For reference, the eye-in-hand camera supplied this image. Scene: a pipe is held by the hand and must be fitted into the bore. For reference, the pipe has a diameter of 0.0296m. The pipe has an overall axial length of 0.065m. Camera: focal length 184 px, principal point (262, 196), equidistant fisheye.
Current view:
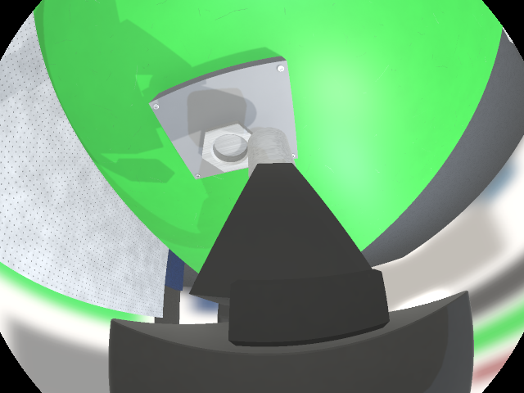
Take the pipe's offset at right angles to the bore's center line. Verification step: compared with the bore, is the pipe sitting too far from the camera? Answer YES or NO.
NO

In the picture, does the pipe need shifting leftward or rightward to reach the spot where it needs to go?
It needs shifting leftward.

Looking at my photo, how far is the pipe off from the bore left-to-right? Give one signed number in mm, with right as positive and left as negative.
+31 mm

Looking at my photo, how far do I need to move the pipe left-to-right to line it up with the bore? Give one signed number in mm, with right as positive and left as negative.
-31 mm
